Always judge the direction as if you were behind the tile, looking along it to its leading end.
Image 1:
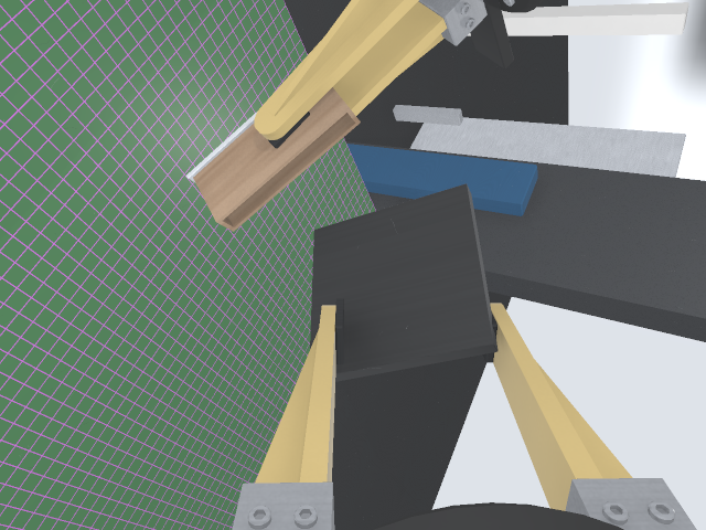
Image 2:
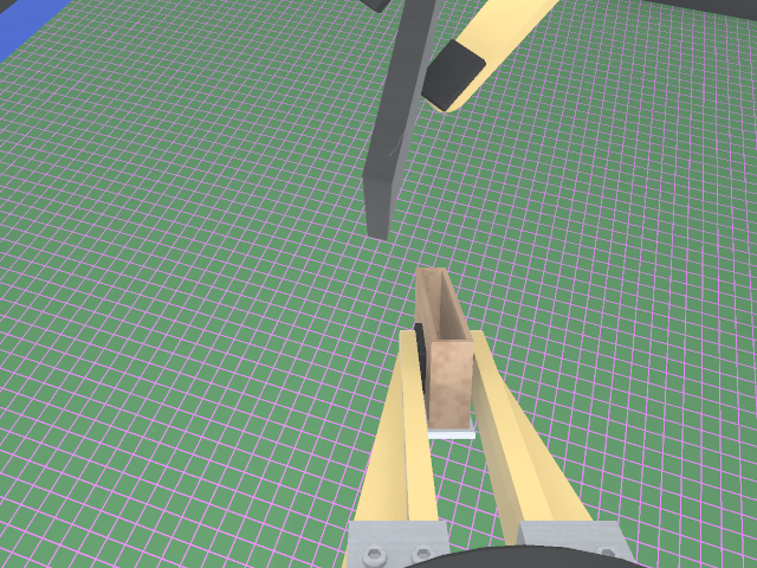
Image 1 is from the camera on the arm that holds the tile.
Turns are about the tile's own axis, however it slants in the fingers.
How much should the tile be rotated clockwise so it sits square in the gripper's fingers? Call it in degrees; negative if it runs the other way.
25
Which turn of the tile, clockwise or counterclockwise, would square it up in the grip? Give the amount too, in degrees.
Clockwise, 25°
